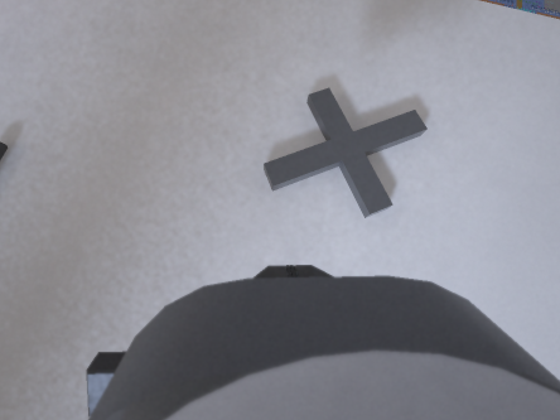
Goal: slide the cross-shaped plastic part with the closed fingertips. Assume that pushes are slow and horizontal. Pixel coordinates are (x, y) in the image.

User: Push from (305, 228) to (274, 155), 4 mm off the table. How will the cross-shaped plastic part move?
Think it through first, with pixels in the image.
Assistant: In the image, it goes mostly up.
The center of mass is at (346, 149).
The push's line passes left of the center of mass.
Pushing up, left of the center of mass, turns it clockwise.
Answer: It slides, and turns clockwise by about 20° (seen from above).
